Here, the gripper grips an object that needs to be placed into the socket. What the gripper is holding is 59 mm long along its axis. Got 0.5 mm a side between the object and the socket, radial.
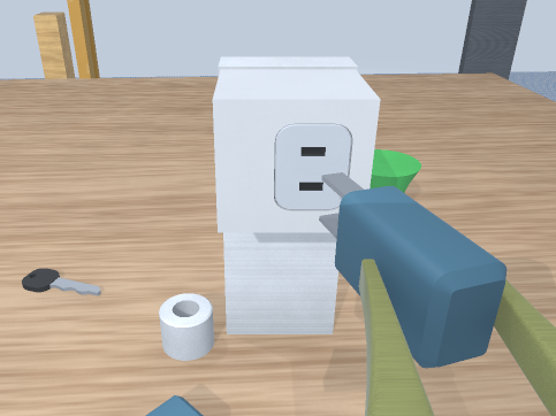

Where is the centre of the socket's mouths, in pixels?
[312, 169]

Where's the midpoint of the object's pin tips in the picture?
[330, 196]

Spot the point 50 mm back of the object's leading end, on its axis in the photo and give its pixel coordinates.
[440, 297]

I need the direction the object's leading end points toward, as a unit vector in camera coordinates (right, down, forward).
[-0.31, -0.43, 0.84]

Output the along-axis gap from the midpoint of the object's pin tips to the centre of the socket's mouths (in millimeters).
26.5 mm

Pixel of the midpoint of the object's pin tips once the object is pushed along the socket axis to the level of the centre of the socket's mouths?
[319, 161]

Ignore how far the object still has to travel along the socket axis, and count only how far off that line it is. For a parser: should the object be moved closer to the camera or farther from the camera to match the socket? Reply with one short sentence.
It should be moved farther from the camera.

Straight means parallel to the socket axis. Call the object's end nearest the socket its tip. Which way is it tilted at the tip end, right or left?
left

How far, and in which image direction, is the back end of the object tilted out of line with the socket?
18° to the right

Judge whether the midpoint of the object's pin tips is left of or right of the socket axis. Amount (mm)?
Right, 3.0 mm

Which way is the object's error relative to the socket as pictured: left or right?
Right
